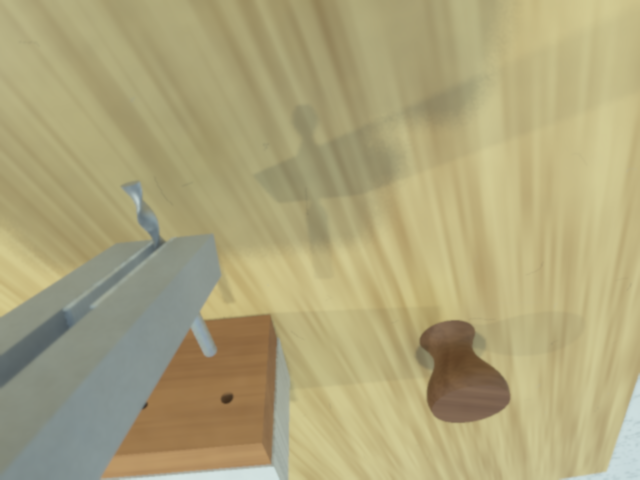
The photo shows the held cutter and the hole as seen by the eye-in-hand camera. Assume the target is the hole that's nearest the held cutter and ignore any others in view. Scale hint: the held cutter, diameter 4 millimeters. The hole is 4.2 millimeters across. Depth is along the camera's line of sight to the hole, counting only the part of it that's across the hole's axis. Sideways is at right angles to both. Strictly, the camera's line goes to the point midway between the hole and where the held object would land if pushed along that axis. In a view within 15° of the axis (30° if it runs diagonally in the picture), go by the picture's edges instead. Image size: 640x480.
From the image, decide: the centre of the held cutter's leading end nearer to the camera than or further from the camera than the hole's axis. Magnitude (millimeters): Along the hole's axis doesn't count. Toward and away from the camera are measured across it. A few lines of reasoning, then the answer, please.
Leading end at [210, 351], hole at [227, 397]
Gap along the axis ≈ 18.2 mm
Pushed straight in, it lands at [225, 382]
Its miss has a component of 13.9 px further from the camera
Scale that way ≈ 2.58 px/mm
Offset = 13.9 / 2.58 = 5.4 mm
Final answer: 5.4 mm further
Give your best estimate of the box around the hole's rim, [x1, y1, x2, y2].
[220, 391, 233, 404]
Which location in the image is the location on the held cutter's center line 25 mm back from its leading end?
[185, 298]
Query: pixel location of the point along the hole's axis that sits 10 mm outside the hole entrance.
[219, 381]
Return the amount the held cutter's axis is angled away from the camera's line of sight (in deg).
39
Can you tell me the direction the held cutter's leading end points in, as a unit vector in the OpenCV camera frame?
[0.09, 0.75, 0.65]
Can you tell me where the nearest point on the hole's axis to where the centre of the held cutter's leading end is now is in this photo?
[212, 367]
